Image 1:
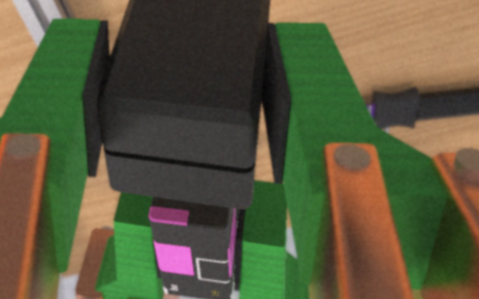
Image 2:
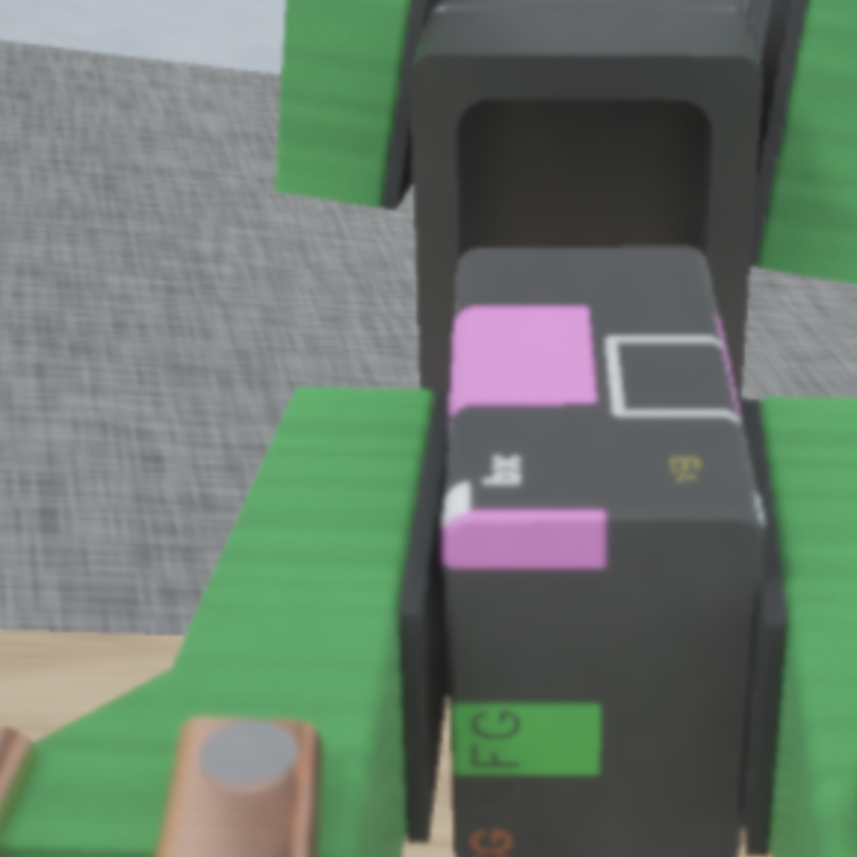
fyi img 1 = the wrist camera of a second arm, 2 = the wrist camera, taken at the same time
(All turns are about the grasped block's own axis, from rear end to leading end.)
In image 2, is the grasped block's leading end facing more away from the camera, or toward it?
away
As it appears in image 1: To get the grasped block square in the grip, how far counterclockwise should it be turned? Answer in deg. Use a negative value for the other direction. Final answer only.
0.0
